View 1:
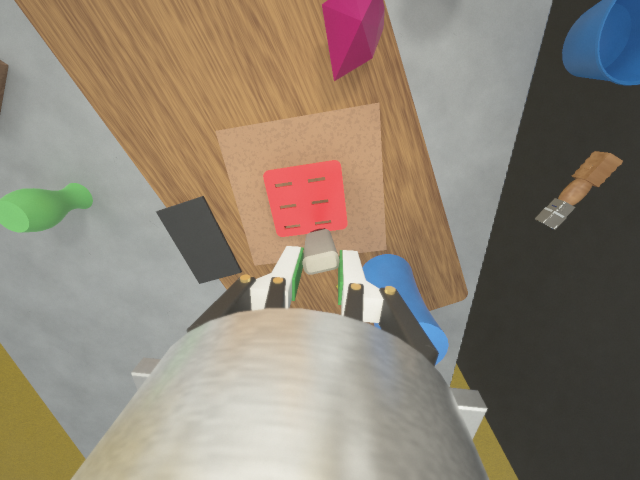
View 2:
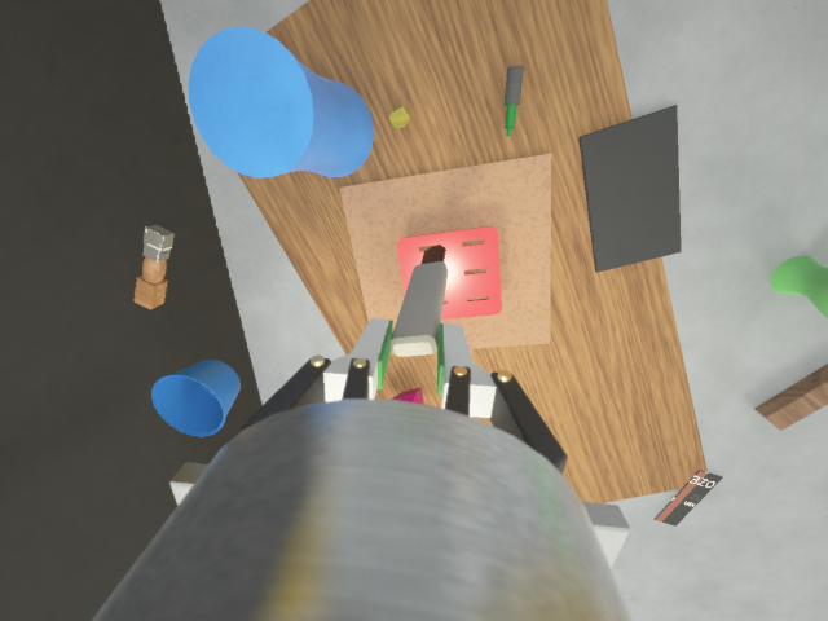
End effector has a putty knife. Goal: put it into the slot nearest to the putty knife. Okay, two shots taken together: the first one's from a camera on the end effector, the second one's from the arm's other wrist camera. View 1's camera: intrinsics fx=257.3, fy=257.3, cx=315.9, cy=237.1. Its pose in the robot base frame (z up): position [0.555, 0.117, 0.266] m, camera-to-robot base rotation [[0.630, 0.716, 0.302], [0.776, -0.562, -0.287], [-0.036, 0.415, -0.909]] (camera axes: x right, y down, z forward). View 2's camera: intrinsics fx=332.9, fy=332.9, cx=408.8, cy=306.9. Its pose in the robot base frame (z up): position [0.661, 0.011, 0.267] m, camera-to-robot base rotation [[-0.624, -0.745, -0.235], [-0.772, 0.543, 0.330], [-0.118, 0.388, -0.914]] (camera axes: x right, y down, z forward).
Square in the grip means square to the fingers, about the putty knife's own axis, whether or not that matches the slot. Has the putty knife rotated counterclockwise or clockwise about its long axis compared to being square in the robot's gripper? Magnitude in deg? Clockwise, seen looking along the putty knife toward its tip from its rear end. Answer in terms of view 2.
Counterclockwise, 16°
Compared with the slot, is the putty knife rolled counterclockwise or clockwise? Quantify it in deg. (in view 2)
Counterclockwise, 4°
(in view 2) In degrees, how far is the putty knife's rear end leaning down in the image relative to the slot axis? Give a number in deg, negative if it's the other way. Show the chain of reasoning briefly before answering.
Tip at (436, 245)
50 mm back along its center line: (428, 281)
If it were straight, that would be at (432, 265)
The difference has a component of 17.7 px down in the image
At about 1.66 px/mm, that's 17.7 / 1.66 = 10.7 mm
Its rear end leans asin(10.7 / 50) = 12° that way, so its tip points up in the image
=> +12
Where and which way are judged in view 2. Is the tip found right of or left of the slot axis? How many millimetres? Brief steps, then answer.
Tip at (436, 245), slot at (429, 248)
Gap along the axis ≈ 8.5 mm
Pushed straight in, it lands at (436, 243)
Its miss has a component of 6.8 px right
Scale that way ≈ 1.37 px/mm
Offset = 6.8 / 1.37 = 5.0 mm
=> Right, 5.0 mm
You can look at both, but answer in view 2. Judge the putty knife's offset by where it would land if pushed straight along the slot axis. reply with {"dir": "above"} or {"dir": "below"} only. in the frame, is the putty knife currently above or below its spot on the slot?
{"dir": "above"}
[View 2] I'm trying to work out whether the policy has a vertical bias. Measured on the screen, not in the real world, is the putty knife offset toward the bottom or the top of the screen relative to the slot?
Top
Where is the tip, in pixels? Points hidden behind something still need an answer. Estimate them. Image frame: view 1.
(317, 229)
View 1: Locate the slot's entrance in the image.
(323, 222)
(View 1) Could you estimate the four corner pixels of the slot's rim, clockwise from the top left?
(314, 222), (331, 220), (331, 223), (315, 225)
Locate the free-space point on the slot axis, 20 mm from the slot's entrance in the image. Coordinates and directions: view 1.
(322, 230)
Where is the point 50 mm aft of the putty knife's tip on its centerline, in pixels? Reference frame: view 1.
(319, 240)
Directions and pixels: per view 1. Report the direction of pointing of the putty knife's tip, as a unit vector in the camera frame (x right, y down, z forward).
[-0.01, -0.21, 0.98]
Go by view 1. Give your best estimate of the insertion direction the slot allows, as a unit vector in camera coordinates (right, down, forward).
[0.04, -0.42, 0.91]
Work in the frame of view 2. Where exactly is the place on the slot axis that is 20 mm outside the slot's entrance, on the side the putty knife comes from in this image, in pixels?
(428, 254)
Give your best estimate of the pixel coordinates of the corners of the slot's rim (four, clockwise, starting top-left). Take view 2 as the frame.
(418, 247), (440, 244), (441, 249), (419, 251)
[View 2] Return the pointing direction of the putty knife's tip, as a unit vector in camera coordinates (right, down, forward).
[0.16, -0.57, 0.80]
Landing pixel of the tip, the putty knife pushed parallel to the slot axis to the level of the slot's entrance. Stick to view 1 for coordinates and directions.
(318, 226)
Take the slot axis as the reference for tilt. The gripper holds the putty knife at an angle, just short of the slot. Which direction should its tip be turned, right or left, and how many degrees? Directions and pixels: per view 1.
Right, 2 degrees
